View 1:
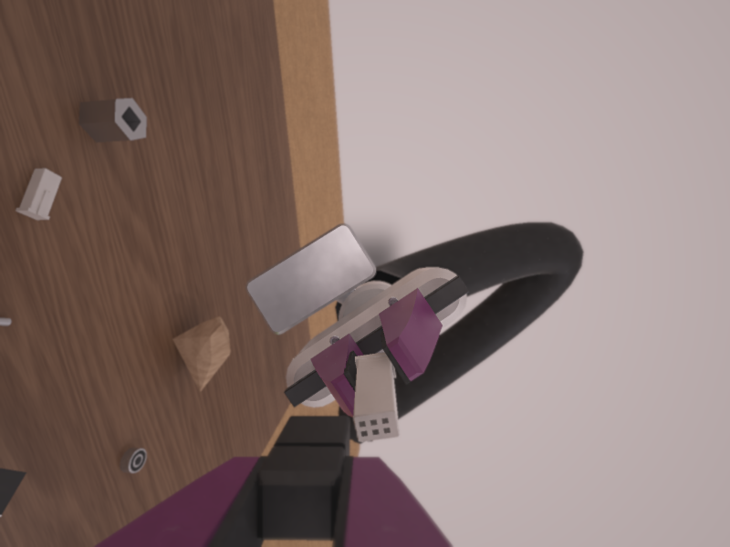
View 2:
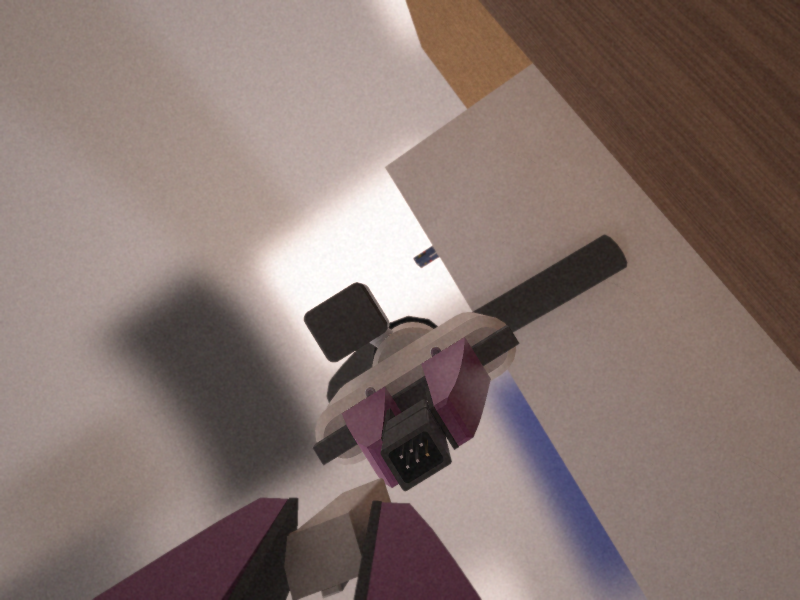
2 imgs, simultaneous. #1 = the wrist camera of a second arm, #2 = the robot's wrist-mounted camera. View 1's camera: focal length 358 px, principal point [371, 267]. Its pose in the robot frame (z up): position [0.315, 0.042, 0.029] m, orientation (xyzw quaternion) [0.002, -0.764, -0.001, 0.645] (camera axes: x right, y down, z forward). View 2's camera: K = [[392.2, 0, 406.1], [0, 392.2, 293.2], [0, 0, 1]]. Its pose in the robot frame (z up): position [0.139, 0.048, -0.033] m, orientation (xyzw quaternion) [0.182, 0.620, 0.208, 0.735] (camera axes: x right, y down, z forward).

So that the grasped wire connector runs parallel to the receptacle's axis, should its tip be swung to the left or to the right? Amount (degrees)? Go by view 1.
left, 3°

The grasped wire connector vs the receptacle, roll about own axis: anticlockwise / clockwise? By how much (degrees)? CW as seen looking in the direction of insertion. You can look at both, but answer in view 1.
clockwise, 10°

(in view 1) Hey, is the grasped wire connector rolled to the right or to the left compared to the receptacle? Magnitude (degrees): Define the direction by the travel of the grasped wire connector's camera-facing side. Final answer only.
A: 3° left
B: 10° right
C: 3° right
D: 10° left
D

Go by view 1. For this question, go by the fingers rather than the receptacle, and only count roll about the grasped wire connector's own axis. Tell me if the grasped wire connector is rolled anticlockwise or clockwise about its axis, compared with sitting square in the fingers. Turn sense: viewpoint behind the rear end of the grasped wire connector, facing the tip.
anticlockwise

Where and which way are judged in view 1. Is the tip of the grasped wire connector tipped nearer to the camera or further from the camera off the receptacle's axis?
further

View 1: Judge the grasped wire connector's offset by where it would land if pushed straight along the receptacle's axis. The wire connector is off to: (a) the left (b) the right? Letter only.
b

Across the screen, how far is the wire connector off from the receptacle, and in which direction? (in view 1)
13.4 mm to the right
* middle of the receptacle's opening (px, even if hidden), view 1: [319, 441]
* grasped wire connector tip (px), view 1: [376, 427]
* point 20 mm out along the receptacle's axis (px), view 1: [330, 408]
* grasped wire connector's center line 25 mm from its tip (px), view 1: [375, 373]
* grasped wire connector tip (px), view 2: [367, 504]
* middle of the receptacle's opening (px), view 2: [416, 457]
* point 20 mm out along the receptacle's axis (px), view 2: [417, 498]
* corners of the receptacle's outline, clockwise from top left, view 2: [386, 453], [426, 429], [445, 460], [405, 484]
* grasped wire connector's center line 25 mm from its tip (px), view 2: [331, 544]
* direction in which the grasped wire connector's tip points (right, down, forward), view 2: [0.15, 0.24, 0.96]
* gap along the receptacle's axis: 8.3 mm
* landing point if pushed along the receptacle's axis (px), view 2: [371, 486]
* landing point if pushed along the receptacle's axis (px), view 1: [376, 442]
